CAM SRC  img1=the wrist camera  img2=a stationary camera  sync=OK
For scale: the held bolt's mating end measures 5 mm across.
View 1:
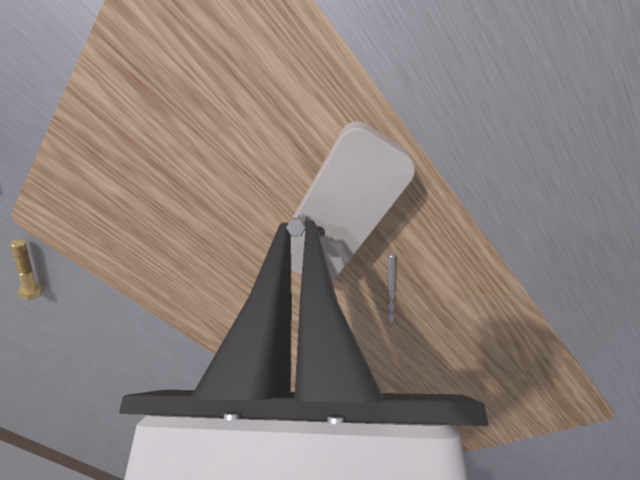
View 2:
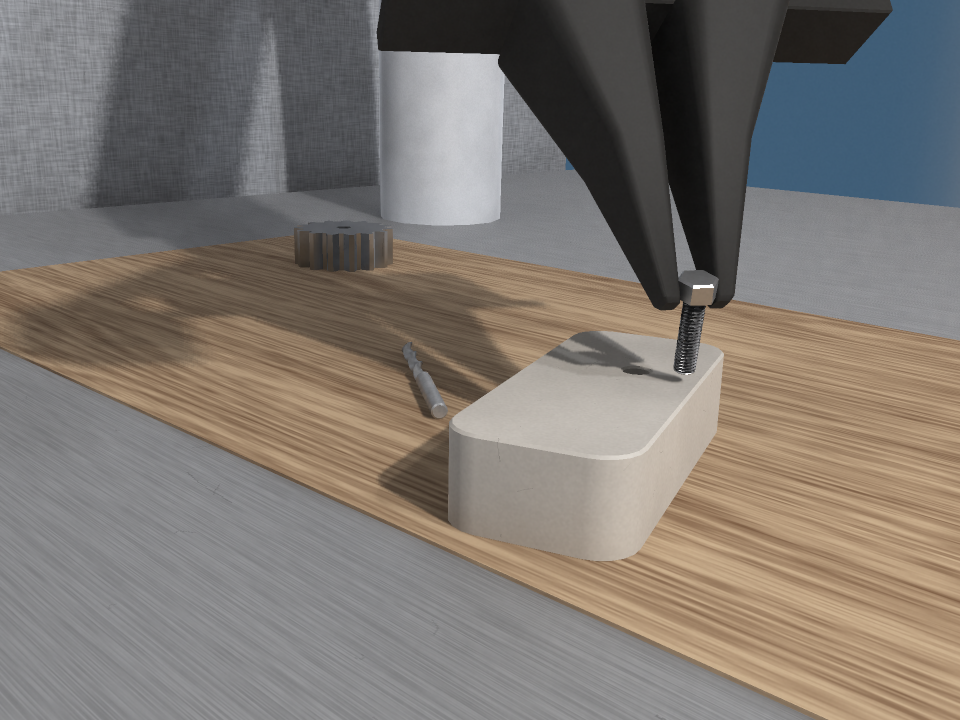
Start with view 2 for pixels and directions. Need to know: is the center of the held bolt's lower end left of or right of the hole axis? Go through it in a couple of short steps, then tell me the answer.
Leading end at (684, 369), hole at (636, 370)
Gap along the axis ≈ 3.0 mm
Pushed straight in, it lands at (683, 382)
Its miss has a component of 47.3 px right
Scale that way ≈ 4.49 px/mm
Offset = 47.3 / 4.49 = 10.5 mm
=> Right

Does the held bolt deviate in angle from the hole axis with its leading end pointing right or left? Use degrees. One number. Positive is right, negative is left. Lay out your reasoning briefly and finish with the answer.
Leading end at (684, 369)
20 mm back along its center line: (696, 289)
If it were straight, that would be at (691, 280)
The difference has a component of 5.3 px right
At about 4.79 px/mm, that's 5.3 / 4.79 = 1.1 mm
Its back end leans asin(1.1 / 20) = 3° that way, so its leading end points left
=> -3

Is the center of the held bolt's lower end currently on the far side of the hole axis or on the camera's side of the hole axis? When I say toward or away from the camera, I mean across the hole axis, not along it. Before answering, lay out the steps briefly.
View 2: leading end at (684, 369), hole at (636, 370)
View 1: leading end at (302, 218), hole at (319, 231)
Let g be the gap along the axis, d the offset away from view 2's camera, and s the offset to the right in view 2
s ≈ 10.5 mm
In view 2 it looks 0.9 mm out along the axis: 0.96 g + 0.28 d - 0.01 s = 0.9
In view 1 it looks -5.2 mm out along the axis: 0.5 g + 0.86 d - 0.08 s = -5.2
Solving: g = 3.0 mm, d = -6.8 mm
=> Camera's side

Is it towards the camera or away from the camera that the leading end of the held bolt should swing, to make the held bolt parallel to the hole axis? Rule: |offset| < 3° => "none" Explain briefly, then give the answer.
If it were straight, the held bolt would be seen about 74° from end-on
It's seen about 59° from end-on
Its back end leans 74 - 59 = 15° towards the camera, so its leading end points away from the camera
=> Towards
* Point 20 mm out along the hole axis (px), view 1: (315, 252)
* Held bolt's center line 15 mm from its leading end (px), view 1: (298, 224)
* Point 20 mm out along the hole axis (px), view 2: (642, 285)
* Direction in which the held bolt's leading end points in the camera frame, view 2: [-0.03, 0.85, 0.52]
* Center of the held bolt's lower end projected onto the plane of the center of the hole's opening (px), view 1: (303, 215)

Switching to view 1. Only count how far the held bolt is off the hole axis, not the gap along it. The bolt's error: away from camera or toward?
Toward the camera.

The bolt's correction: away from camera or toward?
Away from the camera.
